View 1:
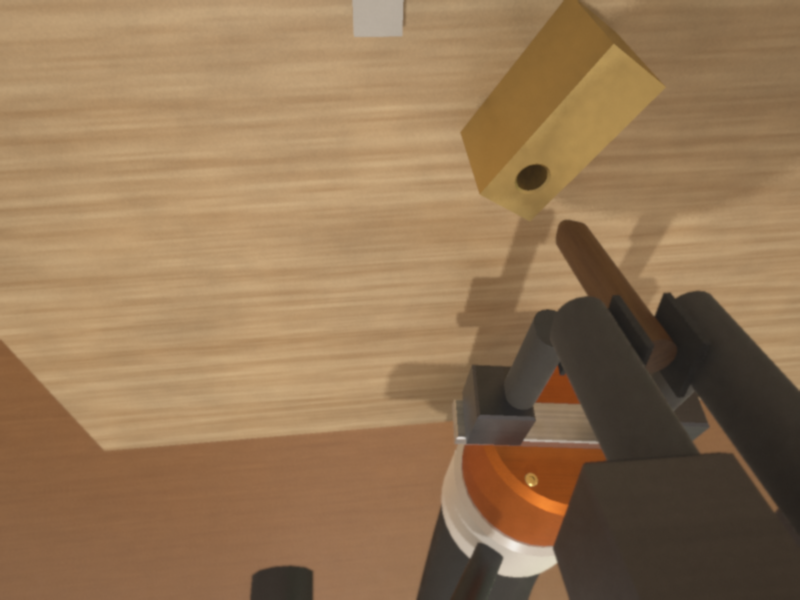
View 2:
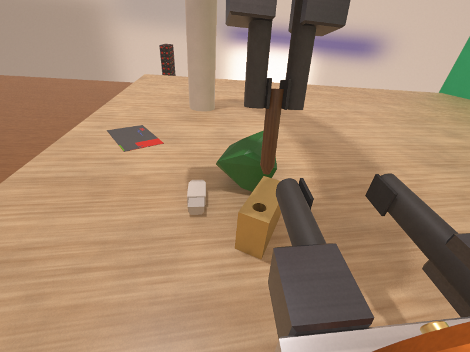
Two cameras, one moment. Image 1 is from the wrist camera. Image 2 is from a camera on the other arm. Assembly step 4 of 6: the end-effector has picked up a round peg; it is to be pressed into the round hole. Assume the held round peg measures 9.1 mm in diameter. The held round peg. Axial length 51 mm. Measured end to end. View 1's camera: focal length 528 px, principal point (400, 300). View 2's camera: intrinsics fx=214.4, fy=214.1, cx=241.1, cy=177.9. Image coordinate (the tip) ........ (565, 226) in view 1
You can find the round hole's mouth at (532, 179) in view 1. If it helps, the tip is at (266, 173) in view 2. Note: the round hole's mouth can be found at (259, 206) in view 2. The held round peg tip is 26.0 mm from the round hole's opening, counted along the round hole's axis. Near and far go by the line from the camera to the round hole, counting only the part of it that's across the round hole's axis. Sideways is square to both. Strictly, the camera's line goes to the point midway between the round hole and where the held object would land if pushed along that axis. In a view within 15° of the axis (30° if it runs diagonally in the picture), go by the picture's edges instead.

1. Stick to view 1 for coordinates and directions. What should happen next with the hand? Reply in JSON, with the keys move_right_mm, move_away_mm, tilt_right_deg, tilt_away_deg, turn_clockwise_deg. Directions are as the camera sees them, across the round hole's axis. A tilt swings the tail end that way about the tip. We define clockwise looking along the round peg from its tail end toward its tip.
{"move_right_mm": -2.9, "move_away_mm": 1.5, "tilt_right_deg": -5, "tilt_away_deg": 9, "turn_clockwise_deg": 0}
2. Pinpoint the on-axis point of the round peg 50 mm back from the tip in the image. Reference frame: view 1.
(650, 352)
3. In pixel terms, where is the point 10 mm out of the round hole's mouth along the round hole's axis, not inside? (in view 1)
(541, 199)
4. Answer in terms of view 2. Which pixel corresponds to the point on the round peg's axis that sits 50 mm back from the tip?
(275, 91)
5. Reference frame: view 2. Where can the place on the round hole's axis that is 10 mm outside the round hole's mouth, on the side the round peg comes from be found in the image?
(261, 195)
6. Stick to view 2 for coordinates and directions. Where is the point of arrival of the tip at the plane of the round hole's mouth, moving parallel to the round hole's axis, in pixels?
(261, 203)
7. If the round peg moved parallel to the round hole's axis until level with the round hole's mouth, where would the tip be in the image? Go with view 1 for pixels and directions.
(540, 171)
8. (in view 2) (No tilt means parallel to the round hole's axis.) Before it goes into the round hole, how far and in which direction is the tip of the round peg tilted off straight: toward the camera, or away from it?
10° toward the camera
